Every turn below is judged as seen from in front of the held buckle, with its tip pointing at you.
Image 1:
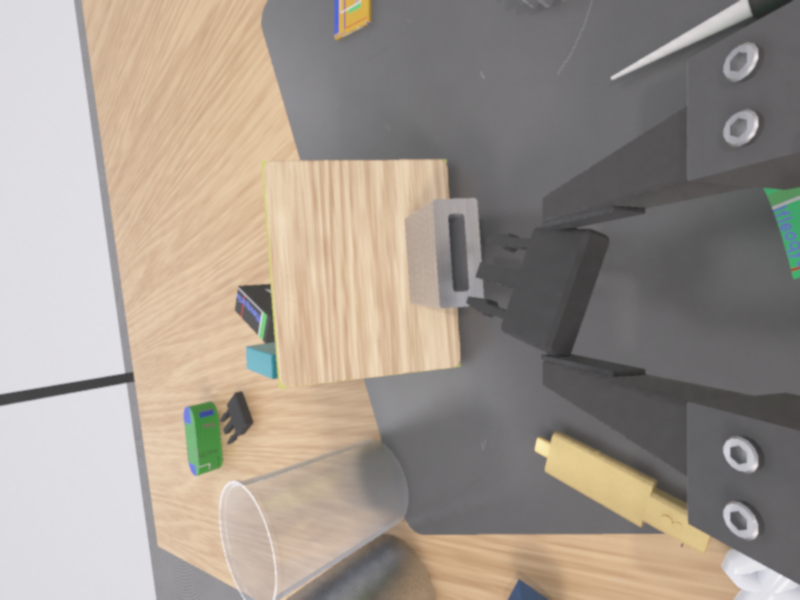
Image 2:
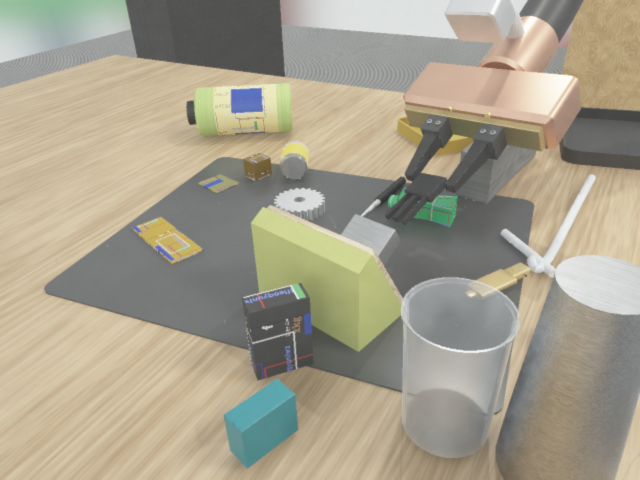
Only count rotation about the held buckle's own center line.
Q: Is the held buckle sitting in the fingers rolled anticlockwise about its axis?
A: yes
